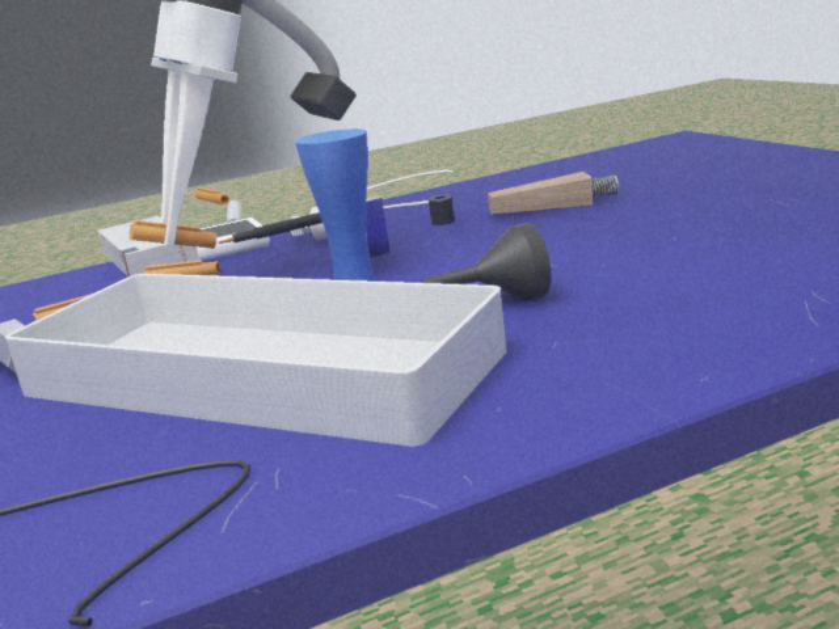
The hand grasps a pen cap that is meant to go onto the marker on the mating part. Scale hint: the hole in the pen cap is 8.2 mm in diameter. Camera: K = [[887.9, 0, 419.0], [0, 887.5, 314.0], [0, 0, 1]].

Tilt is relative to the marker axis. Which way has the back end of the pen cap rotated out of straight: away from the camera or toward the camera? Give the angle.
Toward the camera, 9°

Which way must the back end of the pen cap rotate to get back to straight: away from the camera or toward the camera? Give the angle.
Away from the camera, 9°

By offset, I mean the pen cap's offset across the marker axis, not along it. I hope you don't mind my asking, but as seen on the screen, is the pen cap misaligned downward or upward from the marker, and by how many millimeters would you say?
Upward, 1.9 mm

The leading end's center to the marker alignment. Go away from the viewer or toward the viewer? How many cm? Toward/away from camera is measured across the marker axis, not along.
Can't tell exactly from this view: probably between 0.20 cm toward and 1.50 cm away. A closer look or another angle would help.

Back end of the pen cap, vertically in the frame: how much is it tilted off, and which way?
19°, up

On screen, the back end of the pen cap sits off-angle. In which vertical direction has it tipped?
Up

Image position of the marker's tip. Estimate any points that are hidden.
[218, 242]

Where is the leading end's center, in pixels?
[214, 240]

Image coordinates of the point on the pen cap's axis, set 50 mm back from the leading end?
[141, 232]

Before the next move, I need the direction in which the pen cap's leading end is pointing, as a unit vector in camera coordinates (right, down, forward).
[0.84, 0.06, 0.55]

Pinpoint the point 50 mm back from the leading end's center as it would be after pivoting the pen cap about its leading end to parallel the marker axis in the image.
[141, 258]

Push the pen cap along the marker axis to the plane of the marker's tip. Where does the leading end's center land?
[219, 239]

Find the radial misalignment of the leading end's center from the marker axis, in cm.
0.43 cm

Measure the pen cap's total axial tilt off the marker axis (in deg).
21°
